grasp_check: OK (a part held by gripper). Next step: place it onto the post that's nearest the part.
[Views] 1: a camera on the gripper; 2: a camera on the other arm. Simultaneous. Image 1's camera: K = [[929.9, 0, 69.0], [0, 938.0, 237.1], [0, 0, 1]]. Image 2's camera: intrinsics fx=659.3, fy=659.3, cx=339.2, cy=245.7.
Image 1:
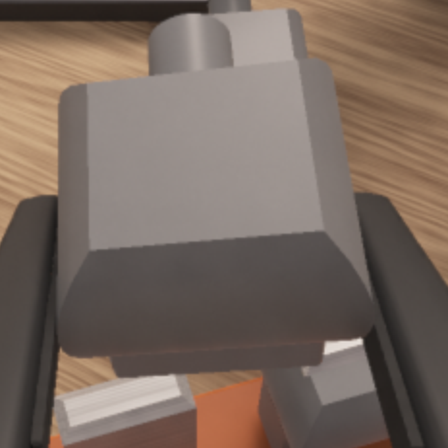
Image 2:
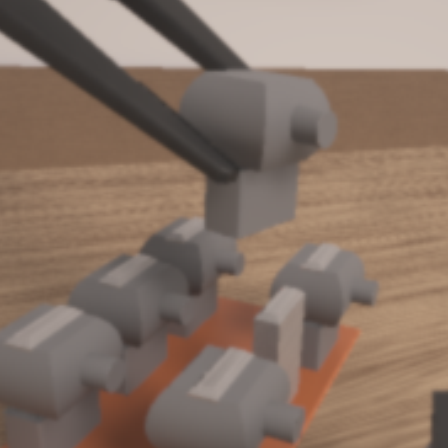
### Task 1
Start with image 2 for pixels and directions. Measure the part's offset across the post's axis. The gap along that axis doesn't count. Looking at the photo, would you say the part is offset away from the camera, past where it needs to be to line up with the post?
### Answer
No
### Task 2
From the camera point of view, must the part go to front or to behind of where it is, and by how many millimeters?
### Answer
To behind, 10.3 mm
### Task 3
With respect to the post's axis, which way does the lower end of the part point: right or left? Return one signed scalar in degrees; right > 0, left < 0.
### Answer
-1
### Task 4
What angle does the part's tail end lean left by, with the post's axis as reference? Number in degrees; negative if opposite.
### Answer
-1
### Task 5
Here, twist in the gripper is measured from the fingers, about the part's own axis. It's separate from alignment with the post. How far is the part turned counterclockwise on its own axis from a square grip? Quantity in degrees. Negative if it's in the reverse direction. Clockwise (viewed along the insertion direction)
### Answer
2
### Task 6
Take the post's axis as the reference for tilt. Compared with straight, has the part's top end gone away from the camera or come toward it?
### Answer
Away
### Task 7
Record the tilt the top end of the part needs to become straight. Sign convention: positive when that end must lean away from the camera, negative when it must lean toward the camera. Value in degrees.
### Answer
-3°
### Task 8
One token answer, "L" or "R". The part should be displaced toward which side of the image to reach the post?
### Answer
R
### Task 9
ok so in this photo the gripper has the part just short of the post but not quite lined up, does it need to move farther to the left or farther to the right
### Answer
farther to the right
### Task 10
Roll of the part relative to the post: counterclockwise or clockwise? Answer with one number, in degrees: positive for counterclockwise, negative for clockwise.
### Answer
-14
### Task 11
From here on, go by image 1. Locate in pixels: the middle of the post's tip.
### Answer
(122, 398)
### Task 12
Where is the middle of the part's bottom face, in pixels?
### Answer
(213, 327)
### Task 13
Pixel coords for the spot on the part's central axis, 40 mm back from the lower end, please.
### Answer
(197, 158)
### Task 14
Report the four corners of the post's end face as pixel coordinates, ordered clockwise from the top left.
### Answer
(63, 401), (172, 370), (181, 395), (70, 426)
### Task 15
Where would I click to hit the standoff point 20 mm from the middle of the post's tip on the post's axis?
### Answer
(112, 348)
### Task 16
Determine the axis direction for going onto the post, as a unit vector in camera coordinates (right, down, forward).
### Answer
[0.11, 0.50, 0.86]
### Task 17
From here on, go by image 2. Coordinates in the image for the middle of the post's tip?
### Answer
(280, 299)
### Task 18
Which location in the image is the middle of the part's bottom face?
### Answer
(251, 223)
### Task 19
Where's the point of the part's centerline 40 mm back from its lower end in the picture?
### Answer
(259, 80)
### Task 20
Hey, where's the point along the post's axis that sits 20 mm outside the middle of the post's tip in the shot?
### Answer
(284, 242)
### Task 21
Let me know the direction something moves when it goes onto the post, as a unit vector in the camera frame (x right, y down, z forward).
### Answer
[-0.09, 0.91, 0.40]
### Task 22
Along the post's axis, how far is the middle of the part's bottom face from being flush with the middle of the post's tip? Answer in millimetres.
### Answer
29.8 mm
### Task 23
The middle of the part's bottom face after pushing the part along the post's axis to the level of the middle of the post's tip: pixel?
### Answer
(248, 314)
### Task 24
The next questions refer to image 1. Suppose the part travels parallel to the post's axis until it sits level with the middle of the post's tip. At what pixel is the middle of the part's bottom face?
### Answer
(210, 406)
